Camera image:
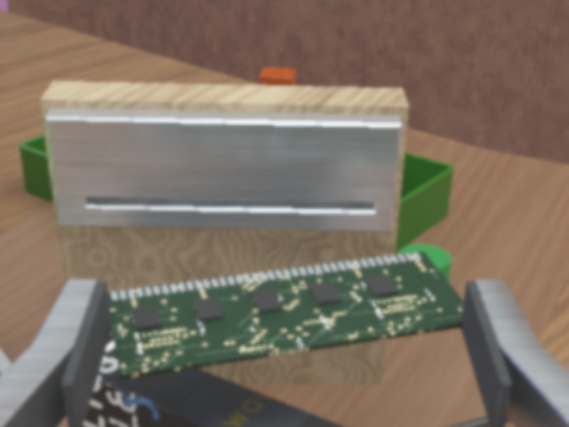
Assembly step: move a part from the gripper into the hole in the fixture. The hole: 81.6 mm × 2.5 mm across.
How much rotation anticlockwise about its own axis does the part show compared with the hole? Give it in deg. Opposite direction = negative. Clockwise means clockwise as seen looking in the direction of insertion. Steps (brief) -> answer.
Across its leading end, its midline runs from (113, 294) to (416, 254)
Matched to the hole, that would run from (112, 291) to (416, 257)
So it's rolled about 1° anticlockwise
=> 1
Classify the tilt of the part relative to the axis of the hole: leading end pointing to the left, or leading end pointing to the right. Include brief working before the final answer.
Leading end at (270, 273)
30 mm back along its center line: (303, 340)
If it were straight, that would be at (268, 340)
The difference has a component of 35.0 px to the right
At about 4.55 px/mm, that's 35.0 / 4.55 = 7.7 mm
Its rear end leans asin(7.7 / 30) = 15° that way, so its leading end points to the left
=> Left
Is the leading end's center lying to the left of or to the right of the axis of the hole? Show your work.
Leading end at (270, 273), hole at (230, 205)
Gap along the axis ≈ 39.1 mm
Pushed straight in, it lands at (272, 206)
Its miss has a component of 42.0 px to the right
Scale that way ≈ 3.54 px/mm
Offset = 42.0 / 3.54 = 11.9 mm
=> Right
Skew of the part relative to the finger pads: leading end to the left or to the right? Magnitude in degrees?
Left, 15°
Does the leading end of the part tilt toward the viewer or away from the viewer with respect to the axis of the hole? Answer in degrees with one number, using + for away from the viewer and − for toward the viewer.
0
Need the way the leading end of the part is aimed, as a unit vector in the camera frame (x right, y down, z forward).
[-0.25, -0.53, 0.81]
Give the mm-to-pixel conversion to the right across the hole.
3.5
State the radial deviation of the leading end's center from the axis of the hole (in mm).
11.9 mm
